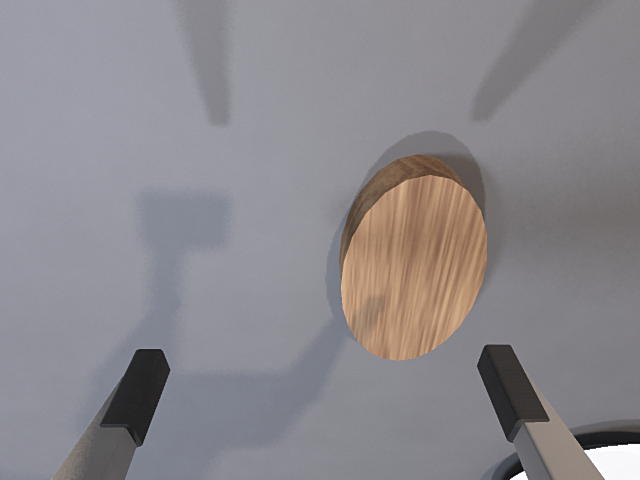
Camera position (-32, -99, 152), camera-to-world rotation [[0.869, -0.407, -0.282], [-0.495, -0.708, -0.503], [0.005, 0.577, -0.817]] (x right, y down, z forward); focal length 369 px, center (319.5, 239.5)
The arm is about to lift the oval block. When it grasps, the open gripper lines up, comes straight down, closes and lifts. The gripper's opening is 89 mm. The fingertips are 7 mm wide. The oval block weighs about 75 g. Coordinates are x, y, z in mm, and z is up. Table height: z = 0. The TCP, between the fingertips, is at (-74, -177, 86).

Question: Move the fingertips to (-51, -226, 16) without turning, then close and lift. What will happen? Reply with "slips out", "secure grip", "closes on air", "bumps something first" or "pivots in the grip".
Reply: secure grip

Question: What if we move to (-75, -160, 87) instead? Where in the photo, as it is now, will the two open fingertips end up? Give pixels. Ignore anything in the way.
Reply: (117, 331) and (458, 326)

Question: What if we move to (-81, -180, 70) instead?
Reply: (174, 331) and (444, 328)

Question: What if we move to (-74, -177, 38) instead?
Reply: (207, 257) and (435, 253)
